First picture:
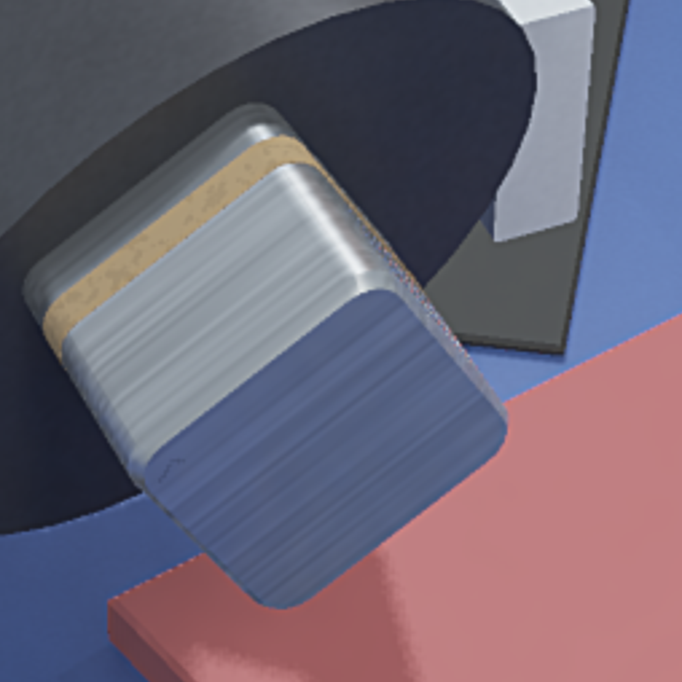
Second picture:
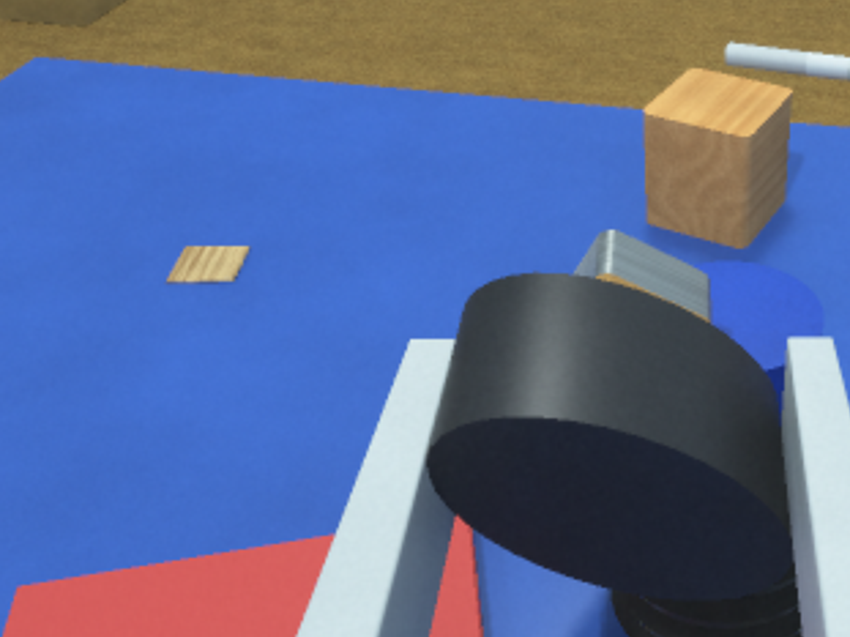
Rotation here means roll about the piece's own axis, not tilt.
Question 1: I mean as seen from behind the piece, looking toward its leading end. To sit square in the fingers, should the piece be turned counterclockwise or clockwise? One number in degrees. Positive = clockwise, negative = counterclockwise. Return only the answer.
-30.6
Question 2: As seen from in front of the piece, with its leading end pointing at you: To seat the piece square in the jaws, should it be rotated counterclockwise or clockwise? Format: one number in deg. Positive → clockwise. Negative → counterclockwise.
30.6
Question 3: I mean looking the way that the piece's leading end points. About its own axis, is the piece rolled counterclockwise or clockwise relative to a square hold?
Clockwise
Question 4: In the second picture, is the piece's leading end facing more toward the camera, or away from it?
Away
